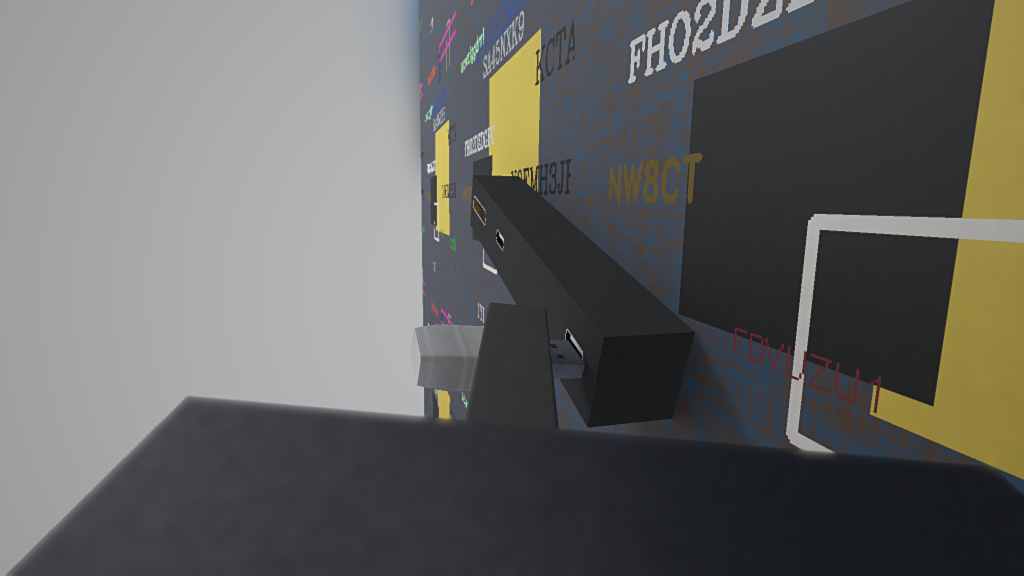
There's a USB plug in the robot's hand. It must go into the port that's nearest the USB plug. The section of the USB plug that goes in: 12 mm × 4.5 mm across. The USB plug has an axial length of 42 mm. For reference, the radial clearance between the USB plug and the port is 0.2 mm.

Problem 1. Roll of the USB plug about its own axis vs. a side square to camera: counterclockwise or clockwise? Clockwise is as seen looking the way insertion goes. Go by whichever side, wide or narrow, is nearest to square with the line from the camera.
clockwise
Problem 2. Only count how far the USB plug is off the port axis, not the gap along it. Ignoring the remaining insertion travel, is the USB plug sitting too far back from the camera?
No.
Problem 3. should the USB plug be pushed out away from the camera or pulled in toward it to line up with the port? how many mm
pushed out away from the camera, 4.4 mm
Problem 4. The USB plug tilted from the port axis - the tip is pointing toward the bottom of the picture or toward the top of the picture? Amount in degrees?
5 degrees down
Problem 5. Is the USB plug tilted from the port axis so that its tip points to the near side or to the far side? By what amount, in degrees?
4 degrees to the far side
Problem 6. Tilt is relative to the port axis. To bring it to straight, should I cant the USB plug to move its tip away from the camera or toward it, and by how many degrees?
Tip toward the camera, 4°
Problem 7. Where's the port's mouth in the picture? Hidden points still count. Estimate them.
(573, 348)
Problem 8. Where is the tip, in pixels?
(575, 359)
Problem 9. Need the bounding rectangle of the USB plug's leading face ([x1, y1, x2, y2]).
[565, 340, 586, 379]
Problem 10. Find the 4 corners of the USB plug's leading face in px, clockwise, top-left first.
(568, 340), (586, 364), (581, 379), (565, 354)
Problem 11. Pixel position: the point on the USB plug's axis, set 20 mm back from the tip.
(502, 357)
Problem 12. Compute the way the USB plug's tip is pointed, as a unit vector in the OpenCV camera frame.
[0.95, 0.06, 0.32]
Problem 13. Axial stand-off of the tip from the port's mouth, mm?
1.6 mm
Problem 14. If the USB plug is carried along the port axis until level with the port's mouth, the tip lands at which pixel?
(580, 358)
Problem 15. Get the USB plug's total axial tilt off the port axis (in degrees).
6
